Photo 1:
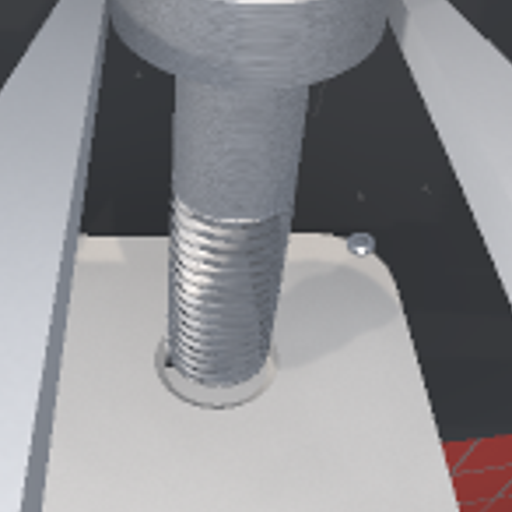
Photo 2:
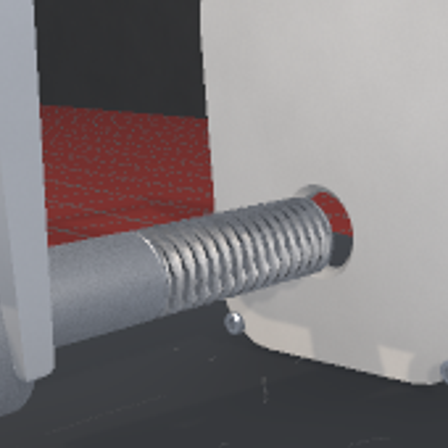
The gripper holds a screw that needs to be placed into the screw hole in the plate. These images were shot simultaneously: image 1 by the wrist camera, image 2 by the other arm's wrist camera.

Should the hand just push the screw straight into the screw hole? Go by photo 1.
Yes. It's lined up and straight, so guide it straight in.

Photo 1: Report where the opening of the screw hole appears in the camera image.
x=216, y=359

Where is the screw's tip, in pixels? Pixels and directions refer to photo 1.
x=217, y=349

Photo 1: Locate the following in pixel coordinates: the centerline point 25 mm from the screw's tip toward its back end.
x=225, y=272

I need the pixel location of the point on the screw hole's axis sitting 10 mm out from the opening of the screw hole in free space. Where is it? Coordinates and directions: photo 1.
x=219, y=332

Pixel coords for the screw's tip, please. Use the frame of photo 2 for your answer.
x=307, y=234

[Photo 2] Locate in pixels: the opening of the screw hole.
x=318, y=232

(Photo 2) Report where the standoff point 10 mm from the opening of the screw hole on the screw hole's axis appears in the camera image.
x=288, y=239

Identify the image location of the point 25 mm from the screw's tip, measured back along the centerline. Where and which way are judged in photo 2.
x=226, y=254

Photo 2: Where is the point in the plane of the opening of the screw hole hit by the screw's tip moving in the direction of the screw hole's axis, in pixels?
x=318, y=232

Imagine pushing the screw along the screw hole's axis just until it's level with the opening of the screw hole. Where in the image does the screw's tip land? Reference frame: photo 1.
x=217, y=359

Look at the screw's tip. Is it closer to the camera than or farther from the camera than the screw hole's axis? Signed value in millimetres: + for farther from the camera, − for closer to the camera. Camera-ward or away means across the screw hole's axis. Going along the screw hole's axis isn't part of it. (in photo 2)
0.0
